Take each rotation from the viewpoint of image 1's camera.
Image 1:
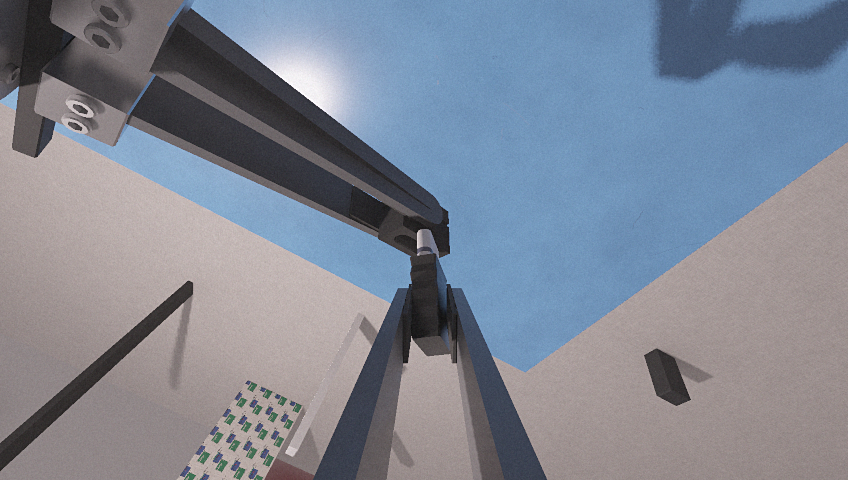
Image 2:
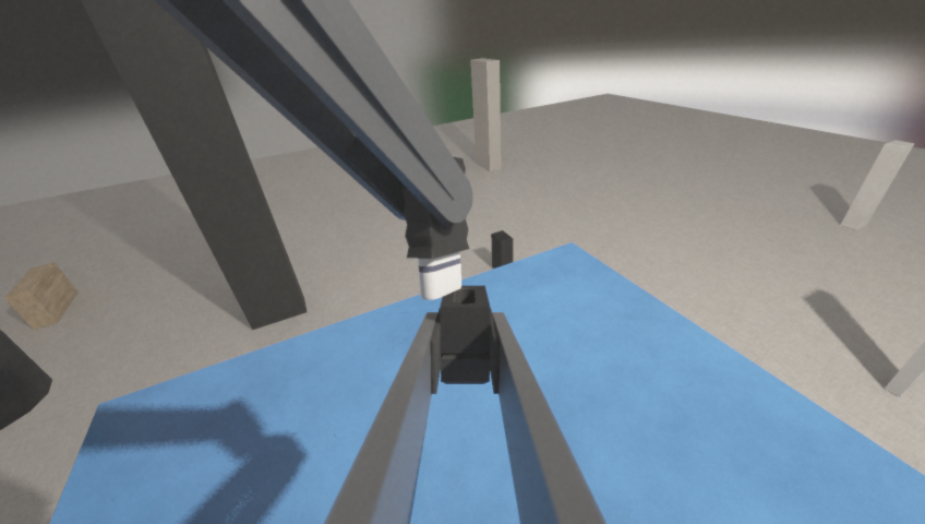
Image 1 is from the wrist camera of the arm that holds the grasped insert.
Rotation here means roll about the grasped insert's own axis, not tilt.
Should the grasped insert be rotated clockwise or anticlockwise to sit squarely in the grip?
Clockwise
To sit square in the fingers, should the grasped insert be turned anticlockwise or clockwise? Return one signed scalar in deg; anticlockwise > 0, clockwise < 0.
-13
